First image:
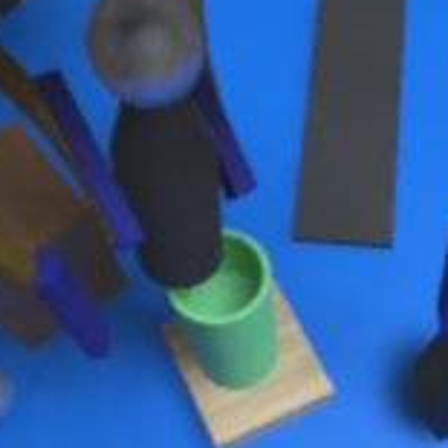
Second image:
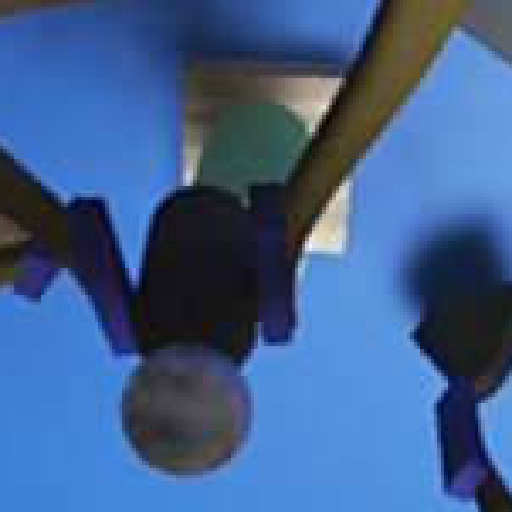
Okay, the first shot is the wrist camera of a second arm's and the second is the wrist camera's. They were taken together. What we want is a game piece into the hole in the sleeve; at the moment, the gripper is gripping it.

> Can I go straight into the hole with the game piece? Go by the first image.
Not yet. Swing the game piece's back end 5.1° to the left and 3.3° nearer to the camera, pivoting on its leading end. Move the game piece 7 mm to the right and 6 mm nearer to the camera. Then slide it straight in.
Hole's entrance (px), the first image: [217, 275]
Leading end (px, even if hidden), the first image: [181, 253]
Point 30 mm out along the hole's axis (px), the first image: [201, 212]
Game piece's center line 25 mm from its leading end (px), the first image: [170, 190]
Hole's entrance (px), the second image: [237, 254]
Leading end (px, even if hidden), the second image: [202, 235]
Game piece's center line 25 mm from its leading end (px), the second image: [197, 292]
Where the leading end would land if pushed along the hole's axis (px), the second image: [206, 222]
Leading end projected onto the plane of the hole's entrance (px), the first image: [184, 264]
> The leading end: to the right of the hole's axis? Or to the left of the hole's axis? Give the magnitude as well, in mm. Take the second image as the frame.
8 mm left
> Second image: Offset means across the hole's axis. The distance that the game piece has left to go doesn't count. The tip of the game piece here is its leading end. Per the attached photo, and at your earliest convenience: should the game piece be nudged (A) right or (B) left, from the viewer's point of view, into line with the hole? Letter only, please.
A
